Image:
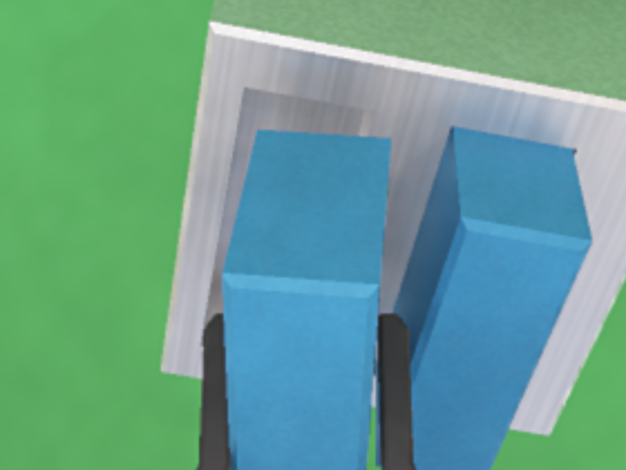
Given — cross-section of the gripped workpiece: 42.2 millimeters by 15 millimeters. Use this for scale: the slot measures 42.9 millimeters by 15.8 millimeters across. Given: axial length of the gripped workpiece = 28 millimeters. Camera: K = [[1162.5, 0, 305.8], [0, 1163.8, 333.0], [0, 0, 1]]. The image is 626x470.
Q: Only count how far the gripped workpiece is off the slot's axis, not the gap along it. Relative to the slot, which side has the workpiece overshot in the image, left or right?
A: Right
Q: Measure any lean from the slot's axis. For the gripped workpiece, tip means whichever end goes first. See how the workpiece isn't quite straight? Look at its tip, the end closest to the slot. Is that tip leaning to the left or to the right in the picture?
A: Right
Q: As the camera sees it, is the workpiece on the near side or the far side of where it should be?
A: the near side
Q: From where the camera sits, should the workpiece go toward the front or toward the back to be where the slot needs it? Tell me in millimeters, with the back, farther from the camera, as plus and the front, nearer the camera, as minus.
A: +2.2 mm
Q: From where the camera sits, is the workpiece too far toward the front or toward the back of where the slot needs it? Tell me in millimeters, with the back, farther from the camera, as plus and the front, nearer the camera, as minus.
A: -2.2 mm
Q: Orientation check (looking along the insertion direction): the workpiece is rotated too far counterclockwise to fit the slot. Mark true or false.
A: True
